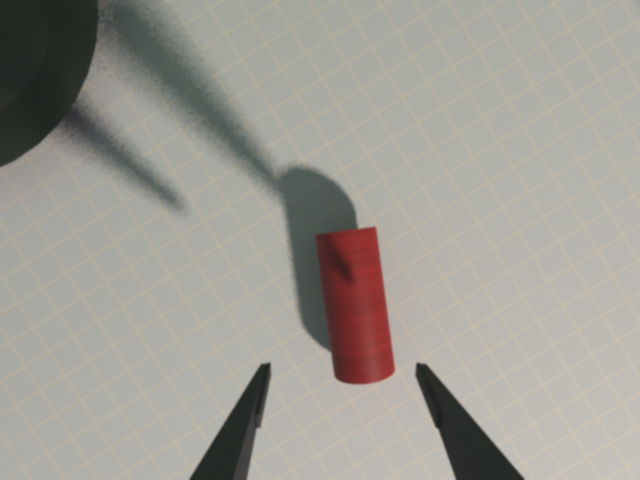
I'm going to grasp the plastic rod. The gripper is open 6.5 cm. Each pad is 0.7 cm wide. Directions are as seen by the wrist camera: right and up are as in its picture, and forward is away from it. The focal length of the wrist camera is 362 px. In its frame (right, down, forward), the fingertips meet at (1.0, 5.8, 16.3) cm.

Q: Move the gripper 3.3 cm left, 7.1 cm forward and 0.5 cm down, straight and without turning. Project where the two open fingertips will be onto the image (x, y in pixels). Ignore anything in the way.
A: (235, 337) and (336, 337)

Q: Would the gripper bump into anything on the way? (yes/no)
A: yes

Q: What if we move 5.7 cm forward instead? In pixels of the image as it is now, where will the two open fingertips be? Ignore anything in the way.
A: (284, 335) and (390, 335)

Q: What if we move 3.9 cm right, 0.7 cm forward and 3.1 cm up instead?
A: (355, 296) and (493, 296)
